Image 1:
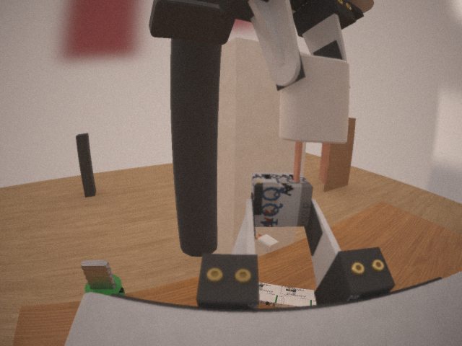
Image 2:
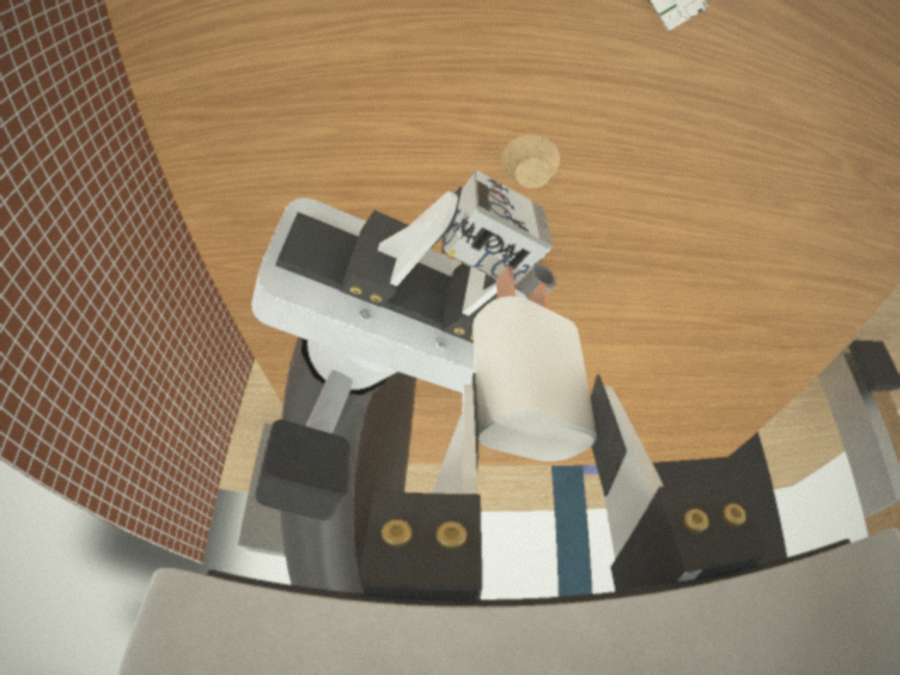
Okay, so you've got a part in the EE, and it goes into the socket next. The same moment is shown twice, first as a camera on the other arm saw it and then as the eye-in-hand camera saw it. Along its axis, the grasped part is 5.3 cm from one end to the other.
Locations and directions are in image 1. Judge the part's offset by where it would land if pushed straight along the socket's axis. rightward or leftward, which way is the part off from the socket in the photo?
rightward
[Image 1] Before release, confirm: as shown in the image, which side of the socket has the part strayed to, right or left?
Right
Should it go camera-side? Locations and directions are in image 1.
No.
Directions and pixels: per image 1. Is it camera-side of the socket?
Yes.
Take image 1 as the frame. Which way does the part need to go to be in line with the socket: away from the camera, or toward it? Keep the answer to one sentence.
It needs to go away from the camera.
